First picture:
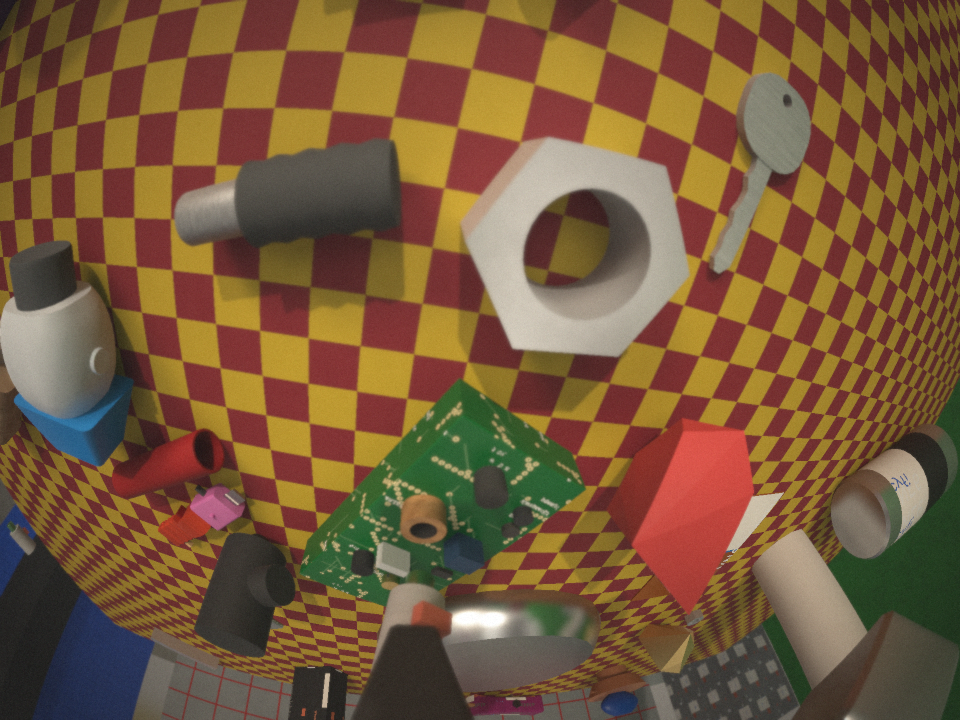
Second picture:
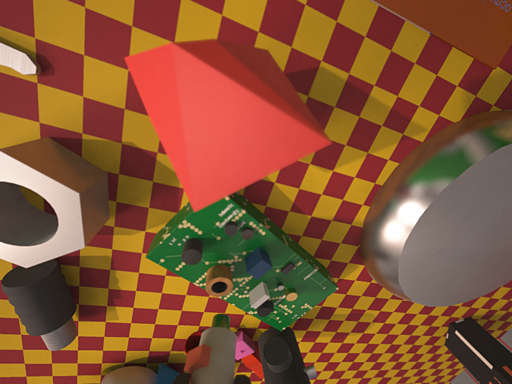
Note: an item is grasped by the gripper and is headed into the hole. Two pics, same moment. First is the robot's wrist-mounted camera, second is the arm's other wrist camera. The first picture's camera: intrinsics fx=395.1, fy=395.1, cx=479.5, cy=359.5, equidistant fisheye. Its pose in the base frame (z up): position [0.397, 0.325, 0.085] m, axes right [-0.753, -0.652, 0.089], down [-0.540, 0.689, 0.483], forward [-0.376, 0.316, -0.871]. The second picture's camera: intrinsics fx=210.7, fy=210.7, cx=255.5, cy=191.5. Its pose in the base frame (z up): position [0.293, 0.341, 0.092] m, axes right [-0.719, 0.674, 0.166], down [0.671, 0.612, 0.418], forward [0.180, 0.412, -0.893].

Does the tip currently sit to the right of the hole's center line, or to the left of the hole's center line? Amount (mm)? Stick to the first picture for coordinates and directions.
0.6 mm left
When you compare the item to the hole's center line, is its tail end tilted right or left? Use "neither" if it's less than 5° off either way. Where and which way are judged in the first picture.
left
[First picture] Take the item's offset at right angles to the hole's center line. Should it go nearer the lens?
Yes
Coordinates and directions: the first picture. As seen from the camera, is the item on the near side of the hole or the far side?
far
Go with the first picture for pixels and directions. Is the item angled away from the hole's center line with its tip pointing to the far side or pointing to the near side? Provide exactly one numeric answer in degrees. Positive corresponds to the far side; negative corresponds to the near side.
+9
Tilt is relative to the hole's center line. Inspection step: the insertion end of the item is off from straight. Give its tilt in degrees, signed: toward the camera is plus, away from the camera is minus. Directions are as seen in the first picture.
-9°
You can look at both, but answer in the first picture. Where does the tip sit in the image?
(420, 578)
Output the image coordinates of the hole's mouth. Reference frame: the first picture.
(423, 530)
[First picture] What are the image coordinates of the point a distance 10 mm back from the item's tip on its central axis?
(415, 612)
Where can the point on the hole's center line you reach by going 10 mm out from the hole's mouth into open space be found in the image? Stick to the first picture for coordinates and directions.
(423, 563)
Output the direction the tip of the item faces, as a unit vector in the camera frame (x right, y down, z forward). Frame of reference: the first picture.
[0.01, -0.34, 0.94]
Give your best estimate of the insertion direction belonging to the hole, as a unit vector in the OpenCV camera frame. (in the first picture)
[-0.09, -0.48, 0.87]
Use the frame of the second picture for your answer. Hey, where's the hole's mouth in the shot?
(219, 287)
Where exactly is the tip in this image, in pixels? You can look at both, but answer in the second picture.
(221, 318)
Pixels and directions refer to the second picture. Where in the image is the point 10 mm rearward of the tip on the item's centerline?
(217, 348)
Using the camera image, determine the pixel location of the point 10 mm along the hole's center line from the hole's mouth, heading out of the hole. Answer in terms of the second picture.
(219, 308)
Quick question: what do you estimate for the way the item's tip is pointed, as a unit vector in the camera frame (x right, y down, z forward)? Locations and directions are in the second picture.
[0.00, -0.49, 0.87]
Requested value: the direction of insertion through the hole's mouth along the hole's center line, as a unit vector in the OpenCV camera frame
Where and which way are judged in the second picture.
[-0.17, -0.42, 0.89]
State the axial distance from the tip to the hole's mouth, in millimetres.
13.8
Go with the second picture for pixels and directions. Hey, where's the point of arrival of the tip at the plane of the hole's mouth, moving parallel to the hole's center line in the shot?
(221, 288)
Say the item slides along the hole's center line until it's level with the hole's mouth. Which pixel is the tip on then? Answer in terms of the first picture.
(421, 532)
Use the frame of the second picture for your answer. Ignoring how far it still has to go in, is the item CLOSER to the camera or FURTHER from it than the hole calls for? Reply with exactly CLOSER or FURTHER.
FURTHER
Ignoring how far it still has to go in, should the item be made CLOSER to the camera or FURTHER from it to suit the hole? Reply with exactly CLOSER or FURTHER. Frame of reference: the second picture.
CLOSER
